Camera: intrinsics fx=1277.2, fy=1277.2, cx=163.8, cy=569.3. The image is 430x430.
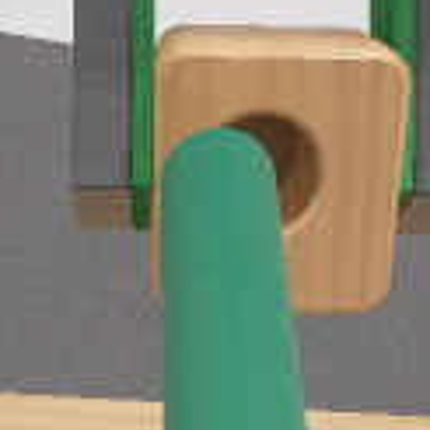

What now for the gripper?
Swing the grasped dowel's back end 18° up in the image, pivoting on its tip. Move the grasped dowel 4.7 mm right and 2.0 mm down in the image. Then push it straight in.
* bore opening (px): (260, 177)
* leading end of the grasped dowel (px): (218, 181)
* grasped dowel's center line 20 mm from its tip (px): (226, 313)
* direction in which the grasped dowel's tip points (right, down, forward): [0.00, -0.72, 0.69]
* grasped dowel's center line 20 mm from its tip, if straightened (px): (231, 238)
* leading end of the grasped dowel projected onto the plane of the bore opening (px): (212, 156)
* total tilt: 18°
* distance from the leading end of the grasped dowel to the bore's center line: 5.1 mm
